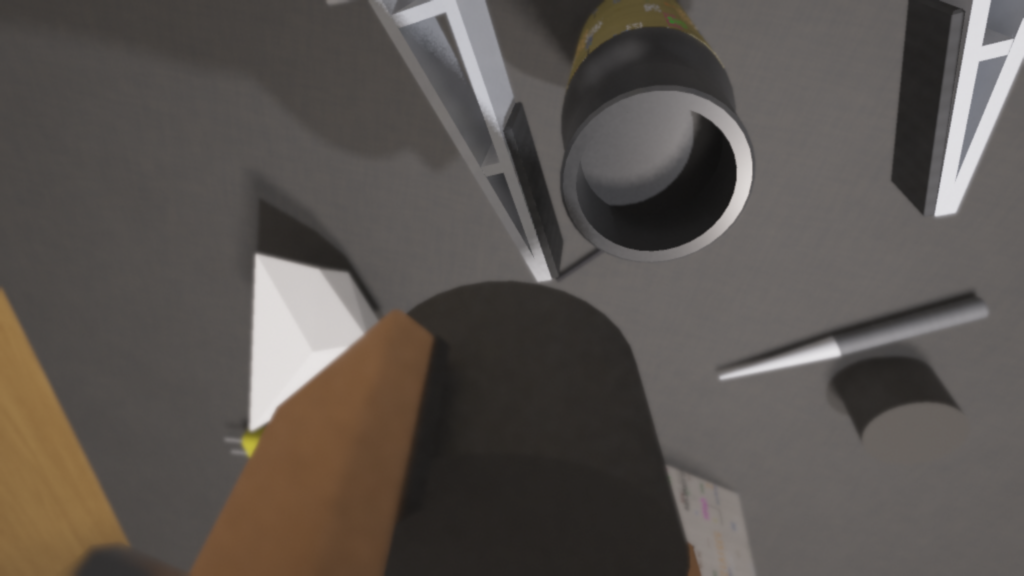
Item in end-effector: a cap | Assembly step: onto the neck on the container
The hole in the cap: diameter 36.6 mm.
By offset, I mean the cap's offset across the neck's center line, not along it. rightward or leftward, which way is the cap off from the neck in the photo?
leftward

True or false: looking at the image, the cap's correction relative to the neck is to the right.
True

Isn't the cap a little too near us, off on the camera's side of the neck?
No

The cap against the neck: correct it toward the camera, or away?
toward the camera

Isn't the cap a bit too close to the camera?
No

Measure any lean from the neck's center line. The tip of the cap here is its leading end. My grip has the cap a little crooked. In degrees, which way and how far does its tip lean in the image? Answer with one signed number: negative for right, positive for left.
8°

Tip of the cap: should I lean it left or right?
Right.

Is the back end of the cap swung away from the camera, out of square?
No
